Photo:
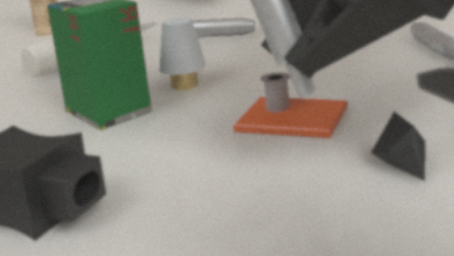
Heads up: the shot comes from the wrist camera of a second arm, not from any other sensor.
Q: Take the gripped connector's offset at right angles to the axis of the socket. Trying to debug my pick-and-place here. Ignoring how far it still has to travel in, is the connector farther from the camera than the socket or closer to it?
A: Closer
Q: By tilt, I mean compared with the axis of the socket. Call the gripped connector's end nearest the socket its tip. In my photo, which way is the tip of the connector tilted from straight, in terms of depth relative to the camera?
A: Toward the camera
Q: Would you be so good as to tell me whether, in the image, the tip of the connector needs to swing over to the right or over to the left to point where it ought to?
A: It needs to swing 18° over to the left.
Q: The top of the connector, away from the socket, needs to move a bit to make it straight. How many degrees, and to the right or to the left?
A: 18° to the right
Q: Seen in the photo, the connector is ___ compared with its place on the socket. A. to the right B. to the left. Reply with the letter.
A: A
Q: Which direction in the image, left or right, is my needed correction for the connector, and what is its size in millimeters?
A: Left, 9.9 mm
